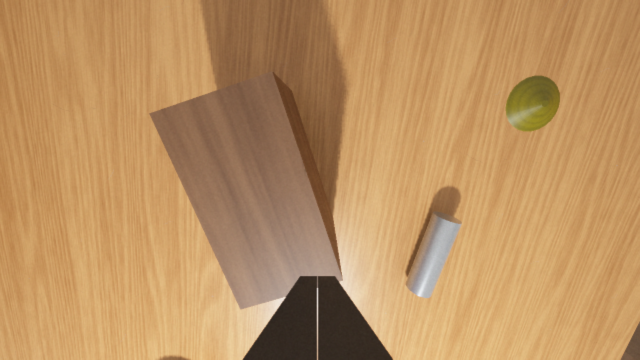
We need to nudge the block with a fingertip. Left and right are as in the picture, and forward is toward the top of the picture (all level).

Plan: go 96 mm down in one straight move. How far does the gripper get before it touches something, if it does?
About 30 mm
